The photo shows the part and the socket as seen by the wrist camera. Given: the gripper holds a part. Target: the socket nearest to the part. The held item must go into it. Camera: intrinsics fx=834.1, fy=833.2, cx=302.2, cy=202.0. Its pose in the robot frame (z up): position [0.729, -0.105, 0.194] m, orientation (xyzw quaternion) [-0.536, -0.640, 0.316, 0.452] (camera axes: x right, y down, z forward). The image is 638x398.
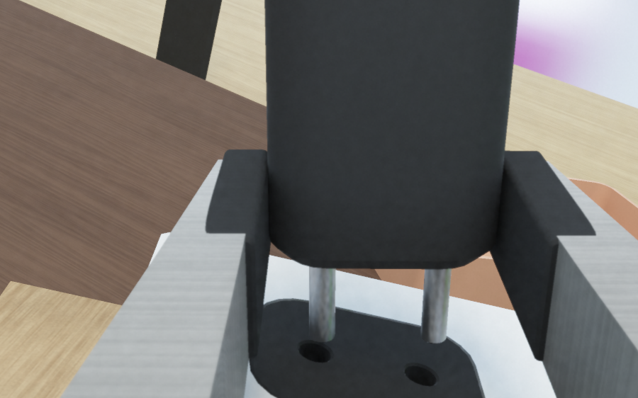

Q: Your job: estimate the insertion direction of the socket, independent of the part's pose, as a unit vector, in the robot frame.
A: [0.00, 0.00, -1.00]
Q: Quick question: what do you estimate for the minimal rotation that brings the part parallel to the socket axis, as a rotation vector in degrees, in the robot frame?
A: [-14, 0, 0]
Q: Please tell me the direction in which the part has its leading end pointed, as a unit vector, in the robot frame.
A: [0.00, 0.24, -0.97]
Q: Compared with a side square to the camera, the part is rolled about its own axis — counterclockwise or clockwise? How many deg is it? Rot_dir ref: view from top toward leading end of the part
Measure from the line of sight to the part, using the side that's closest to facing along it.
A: 5 degrees counterclockwise
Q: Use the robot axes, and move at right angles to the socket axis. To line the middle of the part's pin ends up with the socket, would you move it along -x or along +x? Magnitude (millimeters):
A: 0 mm
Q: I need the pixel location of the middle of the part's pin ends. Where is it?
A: (377, 338)
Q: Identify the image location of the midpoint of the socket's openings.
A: (368, 362)
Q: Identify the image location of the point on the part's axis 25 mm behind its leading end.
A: (382, 204)
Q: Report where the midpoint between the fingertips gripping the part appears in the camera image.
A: (380, 200)
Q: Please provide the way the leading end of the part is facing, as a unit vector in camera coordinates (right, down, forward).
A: [0.00, 0.92, 0.40]
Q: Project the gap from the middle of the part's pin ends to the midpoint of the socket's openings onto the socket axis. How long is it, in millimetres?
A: 5 mm
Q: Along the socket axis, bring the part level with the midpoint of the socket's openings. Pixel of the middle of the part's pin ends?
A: (369, 362)
